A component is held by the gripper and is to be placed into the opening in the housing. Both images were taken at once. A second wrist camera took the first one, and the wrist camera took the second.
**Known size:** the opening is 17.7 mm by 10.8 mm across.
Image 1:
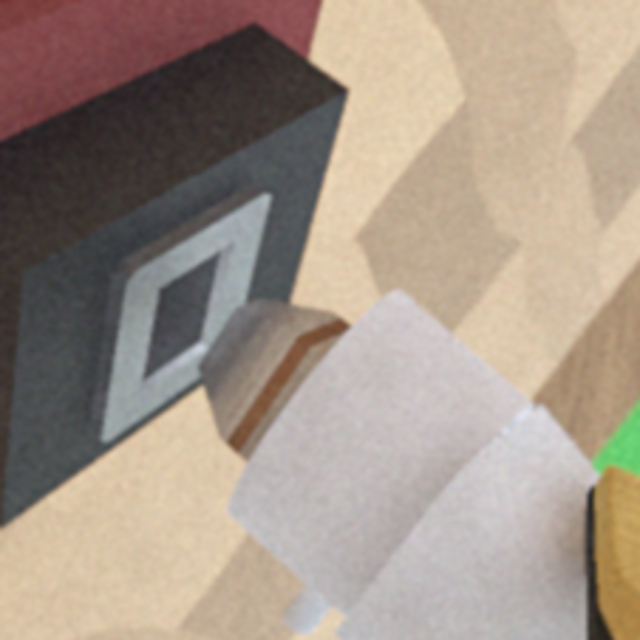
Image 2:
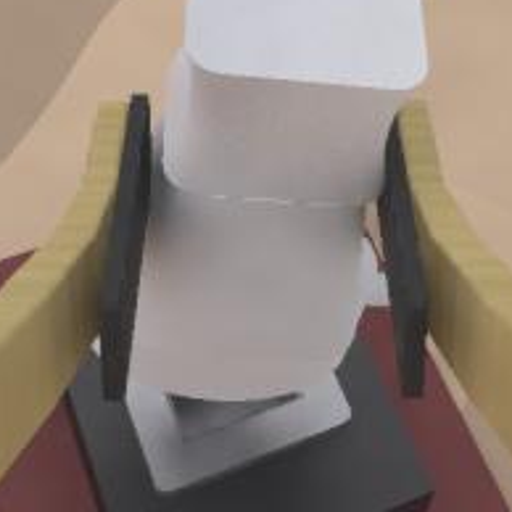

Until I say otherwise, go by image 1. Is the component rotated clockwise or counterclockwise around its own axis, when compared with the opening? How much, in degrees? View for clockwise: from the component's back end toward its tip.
22° clockwise
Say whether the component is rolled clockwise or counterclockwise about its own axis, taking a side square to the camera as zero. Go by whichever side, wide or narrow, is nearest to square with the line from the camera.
Counterclockwise
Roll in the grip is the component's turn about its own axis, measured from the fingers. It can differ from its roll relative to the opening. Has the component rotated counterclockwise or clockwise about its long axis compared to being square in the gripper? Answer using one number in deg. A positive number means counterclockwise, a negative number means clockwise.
0
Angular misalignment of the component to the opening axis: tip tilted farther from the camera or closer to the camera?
Closer
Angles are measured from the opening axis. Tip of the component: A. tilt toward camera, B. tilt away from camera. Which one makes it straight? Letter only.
B
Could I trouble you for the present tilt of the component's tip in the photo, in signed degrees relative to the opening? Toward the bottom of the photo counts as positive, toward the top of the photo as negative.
-4°
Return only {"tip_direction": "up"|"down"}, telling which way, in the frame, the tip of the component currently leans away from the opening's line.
{"tip_direction": "up"}
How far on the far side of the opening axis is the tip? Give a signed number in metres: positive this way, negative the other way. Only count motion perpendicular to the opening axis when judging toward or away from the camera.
-0.0041
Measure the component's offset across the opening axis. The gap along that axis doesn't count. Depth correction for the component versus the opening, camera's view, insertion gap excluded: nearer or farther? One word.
farther
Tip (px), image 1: [229, 332]
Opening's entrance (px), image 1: [185, 319]
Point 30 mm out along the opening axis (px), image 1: [374, 463]
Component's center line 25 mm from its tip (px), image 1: [385, 468]
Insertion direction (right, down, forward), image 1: [-0.80, -0.58, 0.17]
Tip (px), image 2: [205, 377]
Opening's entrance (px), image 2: [229, 381]
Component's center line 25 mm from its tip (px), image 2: [229, 289]
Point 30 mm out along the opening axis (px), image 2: [239, 284]
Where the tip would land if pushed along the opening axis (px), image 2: [203, 398]
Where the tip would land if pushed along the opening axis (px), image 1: [184, 298]
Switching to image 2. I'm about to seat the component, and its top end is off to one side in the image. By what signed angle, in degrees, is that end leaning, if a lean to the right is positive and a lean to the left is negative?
5°
